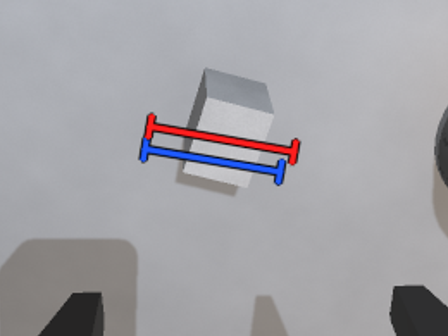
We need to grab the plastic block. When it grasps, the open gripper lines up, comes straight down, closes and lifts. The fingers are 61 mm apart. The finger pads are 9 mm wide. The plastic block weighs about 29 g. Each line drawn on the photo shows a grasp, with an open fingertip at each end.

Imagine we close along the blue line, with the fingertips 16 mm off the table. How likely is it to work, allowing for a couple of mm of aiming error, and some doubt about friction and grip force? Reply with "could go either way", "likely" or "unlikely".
likely
